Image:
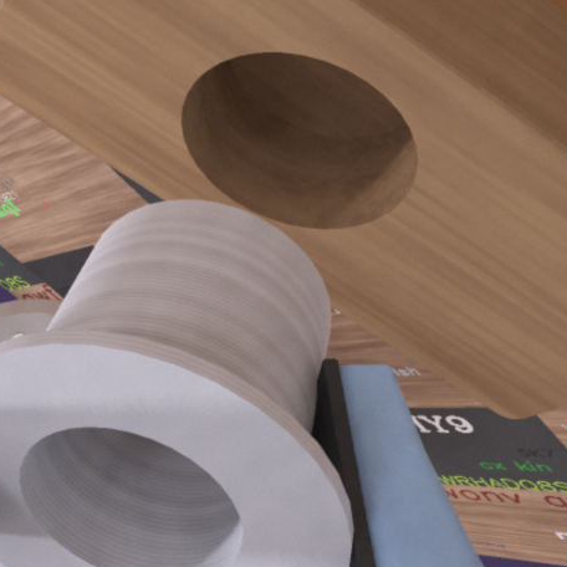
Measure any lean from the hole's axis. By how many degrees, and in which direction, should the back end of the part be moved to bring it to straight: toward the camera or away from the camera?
17°, away from the camera

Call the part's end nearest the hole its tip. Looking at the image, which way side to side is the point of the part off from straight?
Left

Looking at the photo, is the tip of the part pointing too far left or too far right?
It's pointing too far left.

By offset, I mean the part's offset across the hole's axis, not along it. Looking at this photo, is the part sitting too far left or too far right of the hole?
It's sitting too far left.

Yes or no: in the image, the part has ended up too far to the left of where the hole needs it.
Yes
